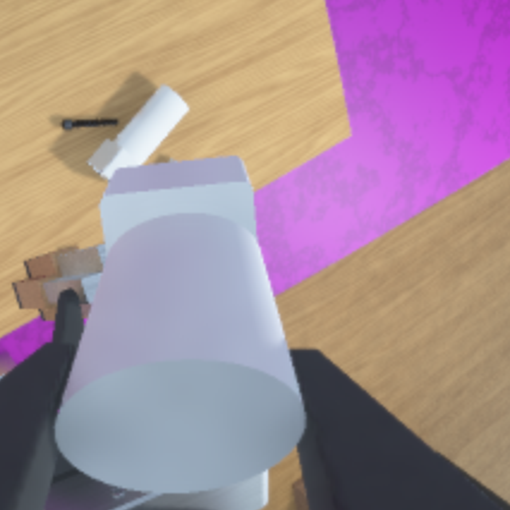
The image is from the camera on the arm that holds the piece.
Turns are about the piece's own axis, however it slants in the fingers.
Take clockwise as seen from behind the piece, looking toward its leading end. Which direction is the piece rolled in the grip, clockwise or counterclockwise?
Counterclockwise

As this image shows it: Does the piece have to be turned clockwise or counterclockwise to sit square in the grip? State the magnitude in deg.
7° clockwise
